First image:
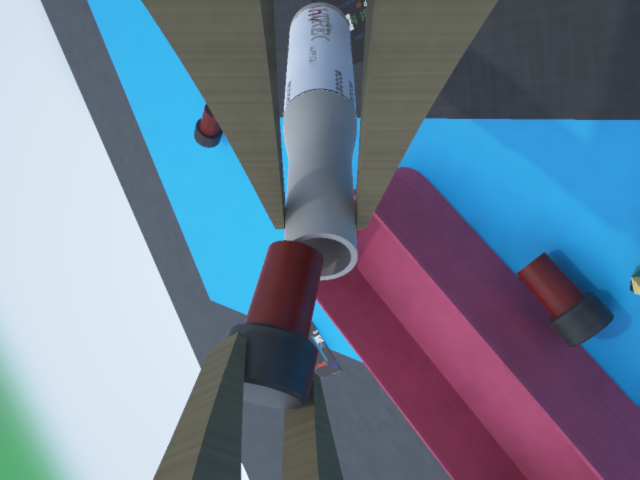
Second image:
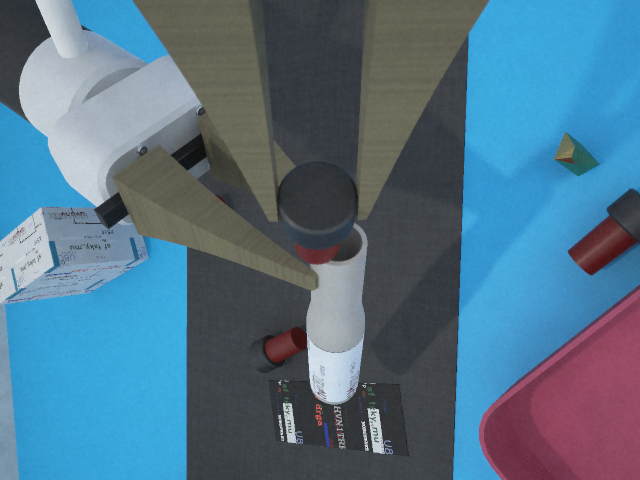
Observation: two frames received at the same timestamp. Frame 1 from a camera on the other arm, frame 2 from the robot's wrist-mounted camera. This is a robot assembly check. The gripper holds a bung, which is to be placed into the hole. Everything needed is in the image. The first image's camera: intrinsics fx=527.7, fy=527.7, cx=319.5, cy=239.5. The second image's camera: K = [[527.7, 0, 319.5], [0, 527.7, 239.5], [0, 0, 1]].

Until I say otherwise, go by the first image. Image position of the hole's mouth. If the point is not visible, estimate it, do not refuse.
(320, 257)

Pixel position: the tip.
(295, 255)

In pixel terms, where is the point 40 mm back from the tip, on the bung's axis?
(261, 389)

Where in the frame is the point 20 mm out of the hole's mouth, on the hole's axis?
(320, 313)

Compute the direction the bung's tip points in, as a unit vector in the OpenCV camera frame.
[0.20, -0.85, 0.49]

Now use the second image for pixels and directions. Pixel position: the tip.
(317, 243)

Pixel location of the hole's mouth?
(338, 241)

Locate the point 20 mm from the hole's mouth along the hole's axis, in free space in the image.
(339, 207)

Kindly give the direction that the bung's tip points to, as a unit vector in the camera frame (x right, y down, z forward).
[-0.01, 0.36, 0.93]

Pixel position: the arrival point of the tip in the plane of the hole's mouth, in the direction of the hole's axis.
(317, 247)

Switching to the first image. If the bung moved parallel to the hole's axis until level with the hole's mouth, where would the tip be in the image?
(296, 248)

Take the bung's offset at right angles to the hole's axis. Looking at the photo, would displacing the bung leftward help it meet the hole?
No

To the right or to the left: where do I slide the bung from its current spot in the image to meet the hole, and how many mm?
To the right, 7.3 mm

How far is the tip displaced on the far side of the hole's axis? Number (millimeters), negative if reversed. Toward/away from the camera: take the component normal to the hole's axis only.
-4.1

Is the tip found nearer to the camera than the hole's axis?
yes

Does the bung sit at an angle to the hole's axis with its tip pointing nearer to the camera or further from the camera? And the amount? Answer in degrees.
nearer, 11 degrees

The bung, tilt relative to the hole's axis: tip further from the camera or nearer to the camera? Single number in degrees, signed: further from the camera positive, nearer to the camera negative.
-11

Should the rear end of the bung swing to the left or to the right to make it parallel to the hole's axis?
right

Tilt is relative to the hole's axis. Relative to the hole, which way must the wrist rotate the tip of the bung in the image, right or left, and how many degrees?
Left, 11 degrees

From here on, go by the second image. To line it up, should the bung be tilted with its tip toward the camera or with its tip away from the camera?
Tilt it 16° with its tip toward the camera.

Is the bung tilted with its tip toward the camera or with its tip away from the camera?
It's tilted 16° with its tip away from the camera.
